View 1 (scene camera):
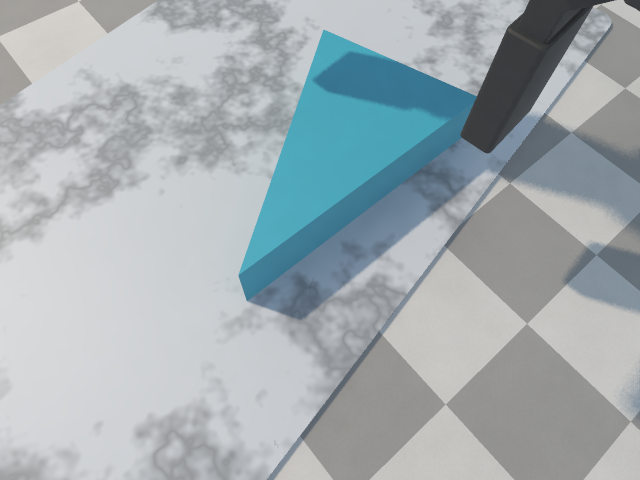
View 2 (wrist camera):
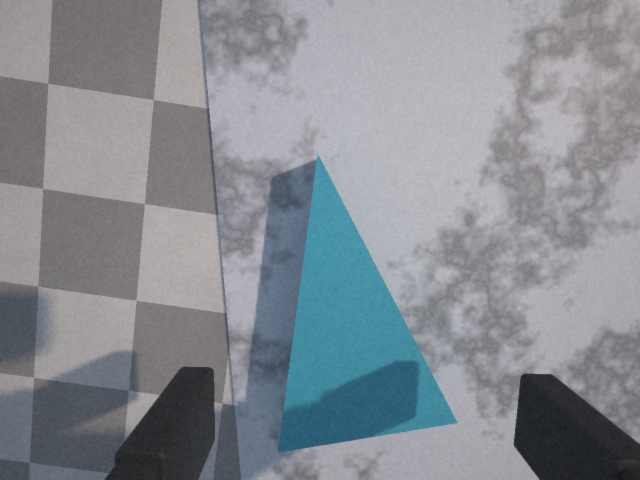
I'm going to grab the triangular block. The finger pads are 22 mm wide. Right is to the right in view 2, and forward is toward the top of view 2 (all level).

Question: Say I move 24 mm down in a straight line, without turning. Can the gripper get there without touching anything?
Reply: Yes
